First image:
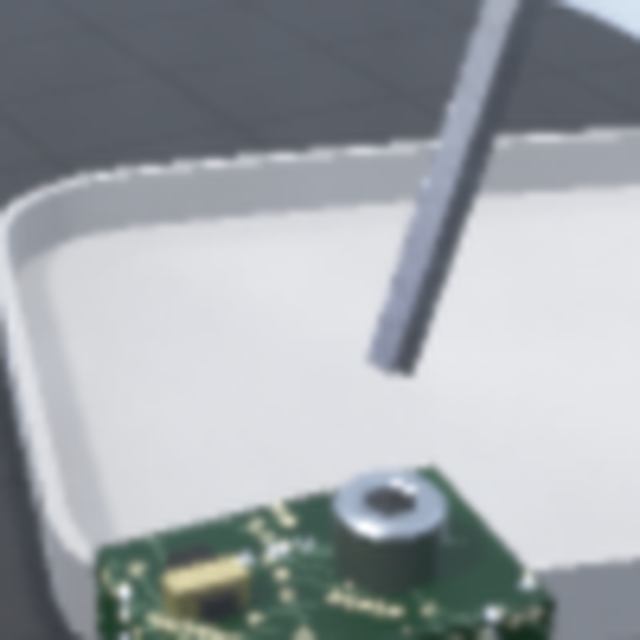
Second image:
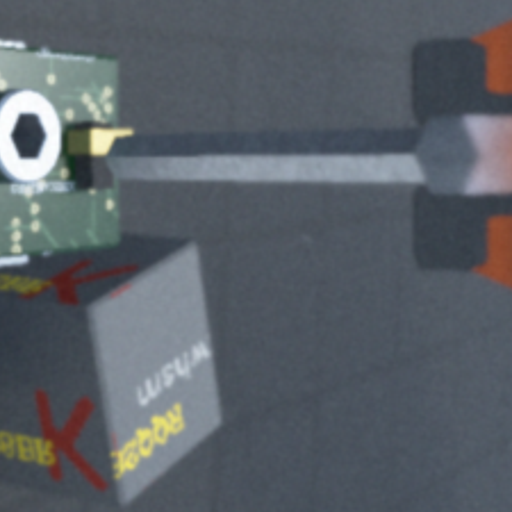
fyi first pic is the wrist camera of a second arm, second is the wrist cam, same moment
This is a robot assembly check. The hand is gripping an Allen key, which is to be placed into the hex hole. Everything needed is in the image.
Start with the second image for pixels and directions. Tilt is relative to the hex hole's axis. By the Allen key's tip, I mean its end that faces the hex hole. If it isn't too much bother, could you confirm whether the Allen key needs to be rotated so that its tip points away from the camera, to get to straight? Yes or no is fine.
No
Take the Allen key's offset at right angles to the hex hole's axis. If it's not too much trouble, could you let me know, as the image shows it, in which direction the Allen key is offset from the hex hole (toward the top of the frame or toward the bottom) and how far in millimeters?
Toward the bottom of the frame, 2.3 mm
